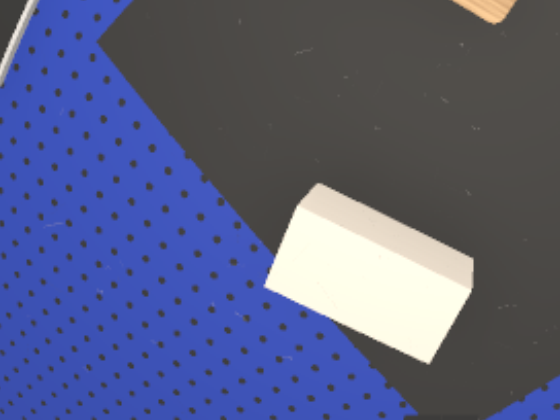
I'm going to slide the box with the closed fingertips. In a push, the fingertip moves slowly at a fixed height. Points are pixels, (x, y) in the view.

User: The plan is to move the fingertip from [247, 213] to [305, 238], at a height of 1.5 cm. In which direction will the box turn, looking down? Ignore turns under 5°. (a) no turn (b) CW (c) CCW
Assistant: a
